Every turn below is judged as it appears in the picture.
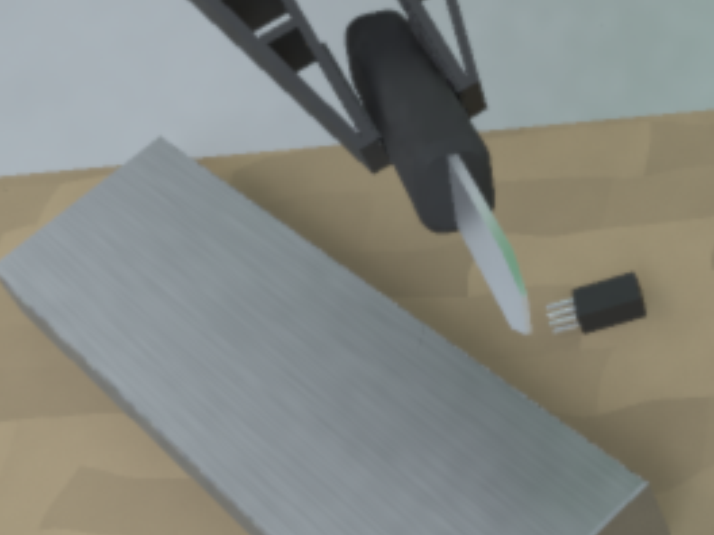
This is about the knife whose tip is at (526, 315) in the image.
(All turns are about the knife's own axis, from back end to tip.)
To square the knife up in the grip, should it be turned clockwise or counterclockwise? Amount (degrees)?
Counterclockwise, 18 degrees
